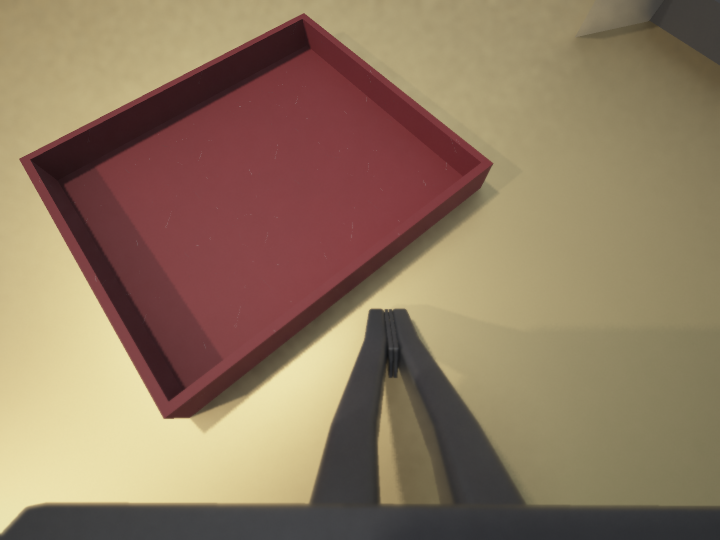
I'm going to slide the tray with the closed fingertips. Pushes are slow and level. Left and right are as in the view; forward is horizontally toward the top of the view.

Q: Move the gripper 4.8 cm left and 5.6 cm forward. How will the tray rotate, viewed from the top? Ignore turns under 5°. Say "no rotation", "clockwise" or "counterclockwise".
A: no rotation

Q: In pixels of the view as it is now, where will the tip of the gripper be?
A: (286, 211)
